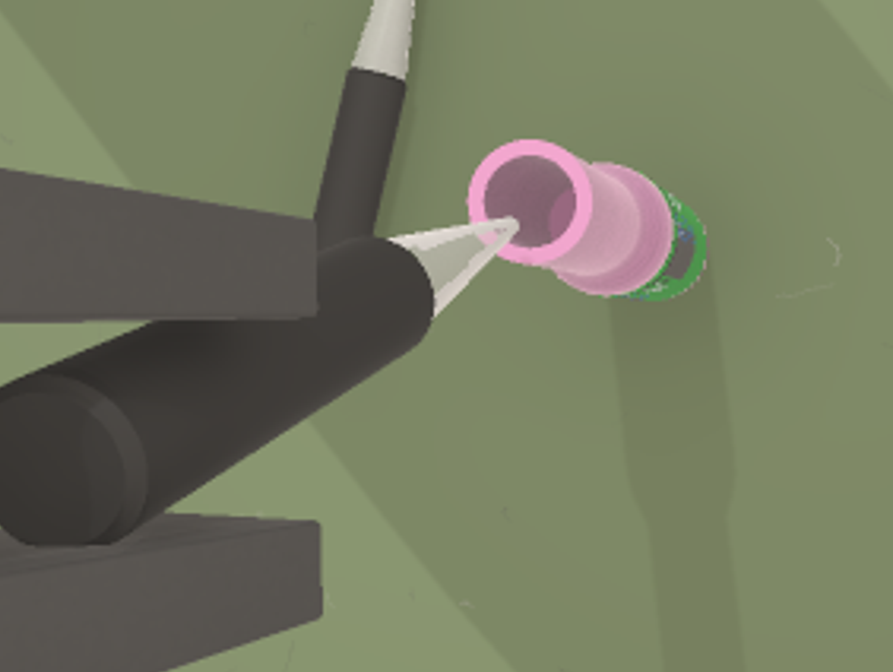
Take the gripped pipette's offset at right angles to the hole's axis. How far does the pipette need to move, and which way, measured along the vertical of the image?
3.6 mm toward the top
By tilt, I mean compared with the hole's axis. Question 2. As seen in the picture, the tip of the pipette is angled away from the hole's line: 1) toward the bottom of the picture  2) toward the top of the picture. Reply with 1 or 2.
2
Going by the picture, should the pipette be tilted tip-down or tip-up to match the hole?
tip-down
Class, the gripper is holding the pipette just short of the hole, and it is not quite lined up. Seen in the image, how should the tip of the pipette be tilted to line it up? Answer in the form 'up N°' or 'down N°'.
down 13°
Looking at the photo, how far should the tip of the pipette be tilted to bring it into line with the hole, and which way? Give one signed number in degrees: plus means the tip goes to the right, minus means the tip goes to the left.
-5°
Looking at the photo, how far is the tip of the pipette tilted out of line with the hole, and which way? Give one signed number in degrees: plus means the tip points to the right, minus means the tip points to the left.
5°
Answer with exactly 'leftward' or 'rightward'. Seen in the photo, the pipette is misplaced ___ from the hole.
leftward
